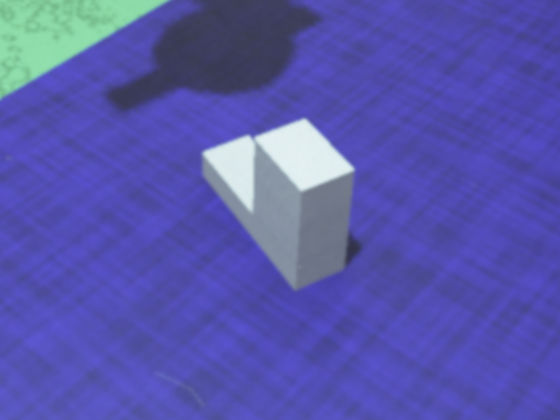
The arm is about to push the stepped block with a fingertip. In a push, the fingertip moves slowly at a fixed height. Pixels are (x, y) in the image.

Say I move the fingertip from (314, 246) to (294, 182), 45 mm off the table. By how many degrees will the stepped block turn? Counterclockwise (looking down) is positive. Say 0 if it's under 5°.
0
